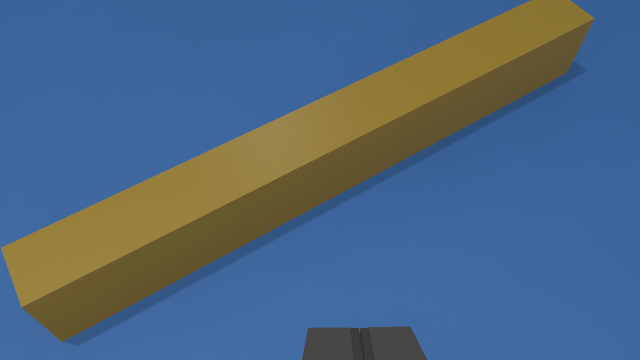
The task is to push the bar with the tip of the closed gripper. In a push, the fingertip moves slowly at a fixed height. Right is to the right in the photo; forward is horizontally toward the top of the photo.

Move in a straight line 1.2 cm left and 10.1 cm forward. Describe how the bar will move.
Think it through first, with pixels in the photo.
The push goes from (359, 354) to (310, 47).
In the photo, it goes mostly up.
The center of mass is at (340, 142).
The push's line passes left of the center of mass.
Pushing up, left of the center of mass, turns it clockwise.
Answer: It slides, and turns clockwise by about 30° (seen from above).
